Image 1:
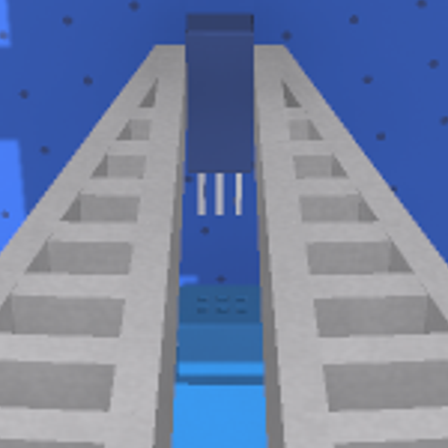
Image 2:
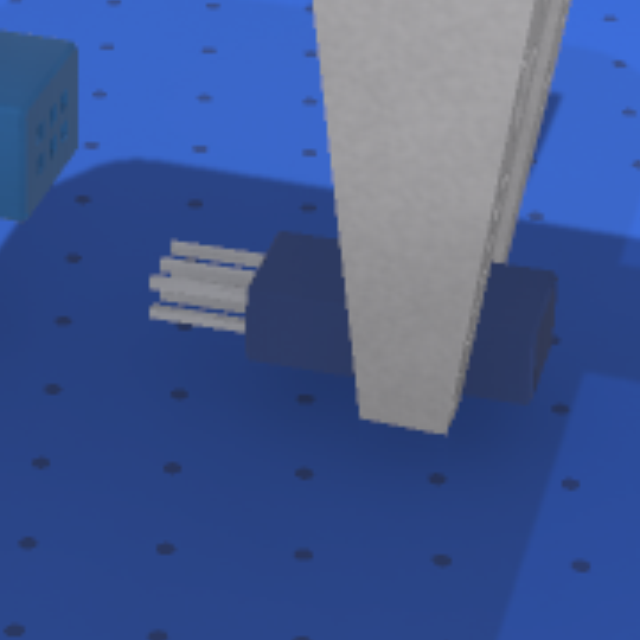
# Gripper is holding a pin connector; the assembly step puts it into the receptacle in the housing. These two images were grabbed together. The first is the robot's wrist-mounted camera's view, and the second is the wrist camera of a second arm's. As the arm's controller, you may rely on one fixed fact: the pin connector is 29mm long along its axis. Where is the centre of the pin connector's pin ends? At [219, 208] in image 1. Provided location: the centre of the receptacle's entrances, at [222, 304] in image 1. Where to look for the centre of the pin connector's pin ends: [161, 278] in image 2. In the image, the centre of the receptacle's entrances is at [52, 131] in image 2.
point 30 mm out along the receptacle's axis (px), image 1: [222, 110]

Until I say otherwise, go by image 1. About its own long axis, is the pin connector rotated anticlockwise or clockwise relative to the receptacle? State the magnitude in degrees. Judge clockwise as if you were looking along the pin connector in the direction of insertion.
0°
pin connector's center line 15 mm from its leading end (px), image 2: [357, 309]

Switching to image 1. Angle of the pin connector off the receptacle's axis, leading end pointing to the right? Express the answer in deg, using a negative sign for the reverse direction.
0
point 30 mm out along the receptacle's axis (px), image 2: [456, 196]

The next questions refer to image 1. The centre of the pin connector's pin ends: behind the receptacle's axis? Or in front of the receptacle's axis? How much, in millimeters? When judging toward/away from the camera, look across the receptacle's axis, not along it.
11.2 mm behind
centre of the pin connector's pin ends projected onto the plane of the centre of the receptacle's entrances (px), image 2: [56, 260]
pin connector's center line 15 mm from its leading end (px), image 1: [219, 115]

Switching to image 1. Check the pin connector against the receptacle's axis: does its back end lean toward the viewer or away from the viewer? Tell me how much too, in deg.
1° toward
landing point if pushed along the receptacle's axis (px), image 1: [219, 256]

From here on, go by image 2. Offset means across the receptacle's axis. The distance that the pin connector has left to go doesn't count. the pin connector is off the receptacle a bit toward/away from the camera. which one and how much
away, 6.2 mm

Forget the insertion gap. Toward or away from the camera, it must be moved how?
Toward the camera

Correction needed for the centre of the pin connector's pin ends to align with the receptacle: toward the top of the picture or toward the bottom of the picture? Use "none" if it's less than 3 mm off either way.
up

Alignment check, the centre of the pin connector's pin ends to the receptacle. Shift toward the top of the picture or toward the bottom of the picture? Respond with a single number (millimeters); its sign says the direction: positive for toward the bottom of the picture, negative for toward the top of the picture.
-9.4
